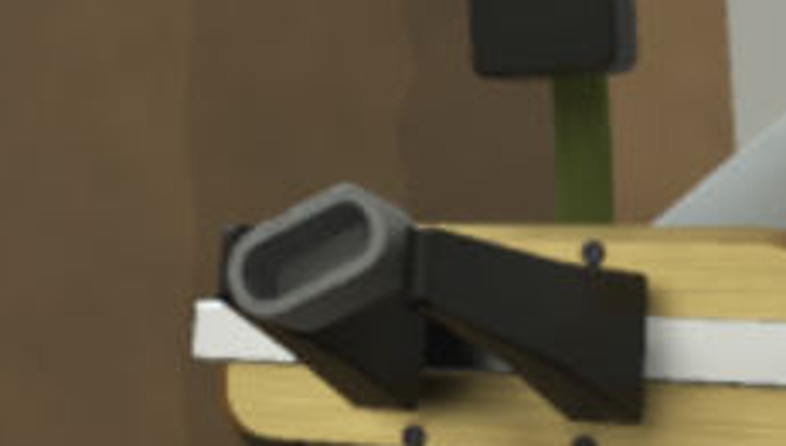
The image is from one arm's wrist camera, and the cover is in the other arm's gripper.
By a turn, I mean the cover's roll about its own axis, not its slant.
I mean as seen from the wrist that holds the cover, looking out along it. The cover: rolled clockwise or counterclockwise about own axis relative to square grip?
Clockwise
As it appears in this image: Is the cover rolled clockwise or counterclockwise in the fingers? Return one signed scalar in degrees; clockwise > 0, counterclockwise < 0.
-26
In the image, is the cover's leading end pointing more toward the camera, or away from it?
Toward
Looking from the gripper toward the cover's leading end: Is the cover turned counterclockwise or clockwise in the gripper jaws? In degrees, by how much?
Clockwise, 26°
